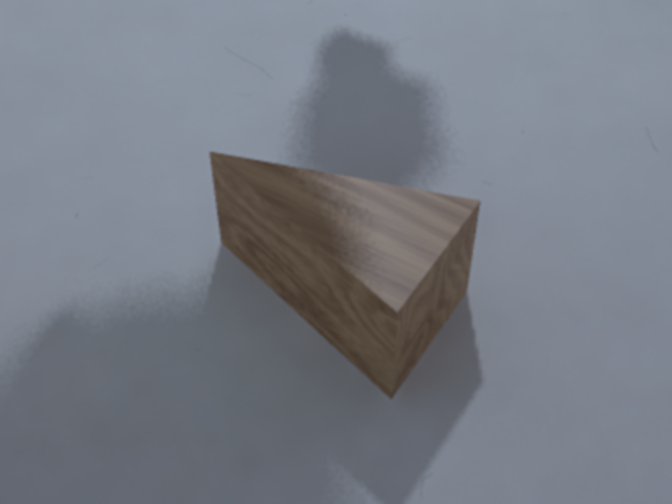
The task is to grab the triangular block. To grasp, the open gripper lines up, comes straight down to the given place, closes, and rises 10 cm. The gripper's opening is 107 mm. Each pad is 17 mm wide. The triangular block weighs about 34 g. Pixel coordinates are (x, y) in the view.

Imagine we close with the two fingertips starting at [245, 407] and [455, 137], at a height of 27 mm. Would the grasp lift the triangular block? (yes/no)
yes
